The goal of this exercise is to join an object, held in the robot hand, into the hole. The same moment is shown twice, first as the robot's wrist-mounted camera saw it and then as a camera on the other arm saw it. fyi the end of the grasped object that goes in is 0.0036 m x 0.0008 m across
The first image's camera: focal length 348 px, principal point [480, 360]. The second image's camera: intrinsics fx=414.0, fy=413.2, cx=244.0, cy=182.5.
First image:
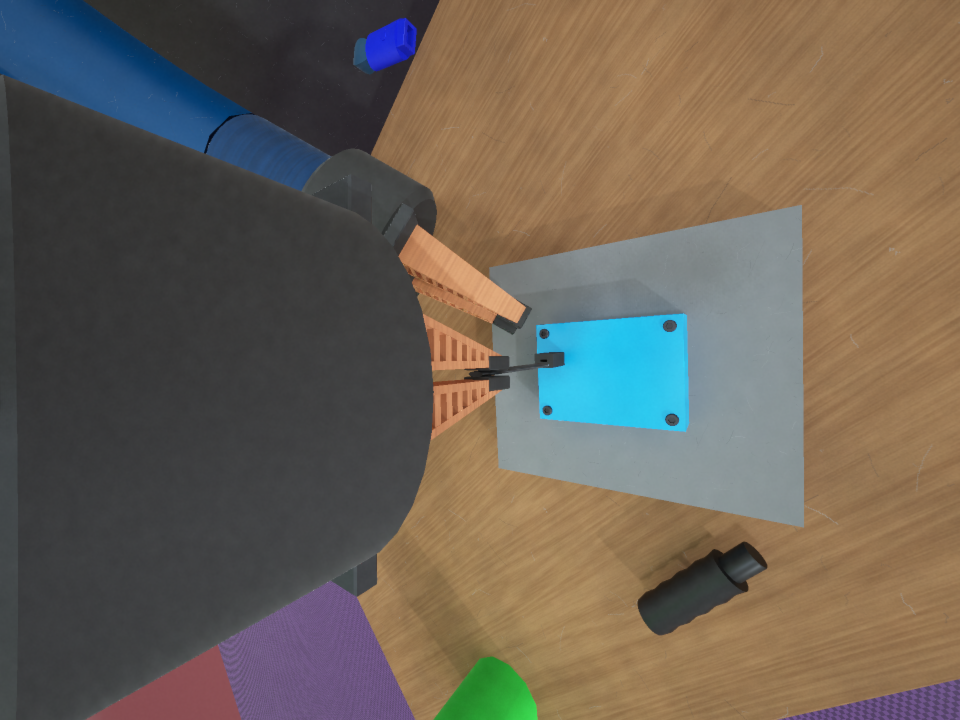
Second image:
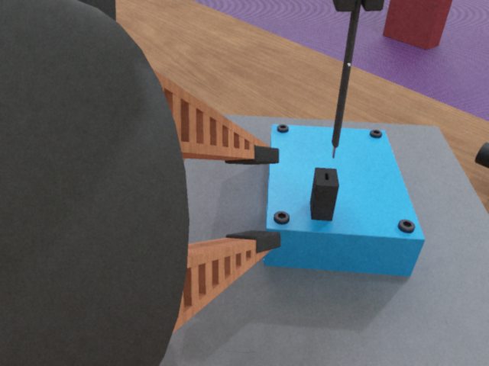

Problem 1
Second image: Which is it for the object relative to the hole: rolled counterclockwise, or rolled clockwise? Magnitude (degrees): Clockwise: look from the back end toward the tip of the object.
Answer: Unclear from this view: probably between 12 degrees clockwise and 26 degrees counterclockwise. I'd look again from closer, or from another side.
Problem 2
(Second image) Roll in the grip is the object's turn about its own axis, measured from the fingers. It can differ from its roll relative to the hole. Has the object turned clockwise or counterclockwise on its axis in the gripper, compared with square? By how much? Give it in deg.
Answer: Can't tell exactly from this view: probably between 35 degrees clockwise and 3 degrees counterclockwise. A closer look or another angle would help.
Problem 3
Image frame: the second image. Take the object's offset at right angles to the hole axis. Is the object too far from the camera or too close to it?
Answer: Too far from the camera, by 4.4 mm.
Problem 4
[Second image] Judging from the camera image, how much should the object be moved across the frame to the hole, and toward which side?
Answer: 0.9 mm toward the left
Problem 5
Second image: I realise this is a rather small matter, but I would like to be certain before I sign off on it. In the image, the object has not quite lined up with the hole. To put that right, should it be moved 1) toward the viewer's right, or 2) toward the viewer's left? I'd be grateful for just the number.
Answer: 2
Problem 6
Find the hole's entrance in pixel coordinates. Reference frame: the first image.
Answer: [543, 360]
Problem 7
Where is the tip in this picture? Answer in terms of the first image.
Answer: [546, 364]
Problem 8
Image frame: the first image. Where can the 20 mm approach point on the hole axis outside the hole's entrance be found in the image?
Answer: [526, 363]
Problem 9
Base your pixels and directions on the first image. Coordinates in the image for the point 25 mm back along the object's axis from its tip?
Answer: [523, 367]
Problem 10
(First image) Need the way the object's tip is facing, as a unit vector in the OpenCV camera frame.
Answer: [0.57, -0.05, 0.82]
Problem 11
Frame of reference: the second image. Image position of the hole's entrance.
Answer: [326, 176]
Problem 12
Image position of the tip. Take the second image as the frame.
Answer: [333, 155]
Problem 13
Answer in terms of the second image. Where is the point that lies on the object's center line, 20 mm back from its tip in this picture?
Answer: [341, 104]
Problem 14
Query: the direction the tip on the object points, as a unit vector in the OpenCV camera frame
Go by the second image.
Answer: [0.00, 0.80, 0.61]
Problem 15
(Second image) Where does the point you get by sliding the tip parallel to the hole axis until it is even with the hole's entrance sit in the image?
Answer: [330, 170]
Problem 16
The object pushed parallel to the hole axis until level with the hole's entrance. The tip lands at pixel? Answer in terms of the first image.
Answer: [551, 363]
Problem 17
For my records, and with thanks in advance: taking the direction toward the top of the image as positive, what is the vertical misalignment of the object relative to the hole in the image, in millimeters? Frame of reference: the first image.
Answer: -2.3 mm
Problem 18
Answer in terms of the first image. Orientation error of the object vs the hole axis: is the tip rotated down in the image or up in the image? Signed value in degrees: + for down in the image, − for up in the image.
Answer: 1
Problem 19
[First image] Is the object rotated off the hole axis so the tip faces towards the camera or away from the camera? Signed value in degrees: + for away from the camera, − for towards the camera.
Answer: 1
